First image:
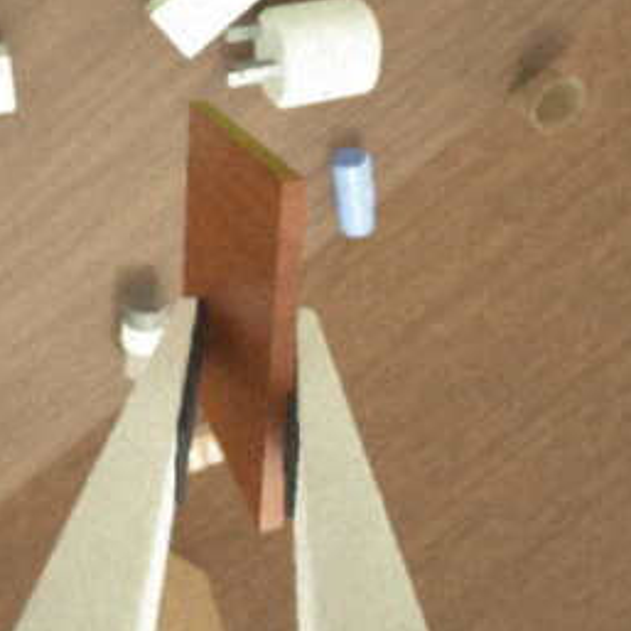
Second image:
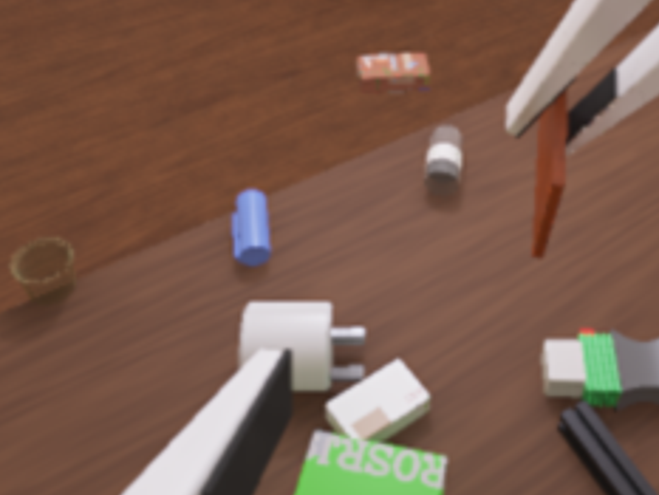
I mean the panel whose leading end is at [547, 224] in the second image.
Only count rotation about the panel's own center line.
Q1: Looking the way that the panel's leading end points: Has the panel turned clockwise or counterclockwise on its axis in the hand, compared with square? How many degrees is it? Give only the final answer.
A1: 23° clockwise
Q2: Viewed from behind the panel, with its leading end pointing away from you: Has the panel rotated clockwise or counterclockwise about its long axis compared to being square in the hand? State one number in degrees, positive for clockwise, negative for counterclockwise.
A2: 23
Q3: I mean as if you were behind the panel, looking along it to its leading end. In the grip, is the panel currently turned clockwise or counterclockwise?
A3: Clockwise
